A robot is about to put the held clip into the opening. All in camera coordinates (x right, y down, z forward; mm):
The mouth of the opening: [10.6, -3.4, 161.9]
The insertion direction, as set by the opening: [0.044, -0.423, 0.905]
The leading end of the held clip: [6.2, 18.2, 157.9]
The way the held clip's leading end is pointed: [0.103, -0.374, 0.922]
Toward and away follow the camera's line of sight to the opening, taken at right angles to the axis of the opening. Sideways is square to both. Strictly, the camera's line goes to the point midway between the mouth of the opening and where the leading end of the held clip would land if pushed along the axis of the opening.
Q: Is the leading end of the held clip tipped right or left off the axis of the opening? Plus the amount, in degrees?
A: 3° right

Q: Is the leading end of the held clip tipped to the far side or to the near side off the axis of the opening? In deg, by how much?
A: 3° to the far side

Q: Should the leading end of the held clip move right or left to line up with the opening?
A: Right

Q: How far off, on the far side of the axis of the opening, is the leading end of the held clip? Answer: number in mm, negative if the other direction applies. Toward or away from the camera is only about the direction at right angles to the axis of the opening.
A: 17.7
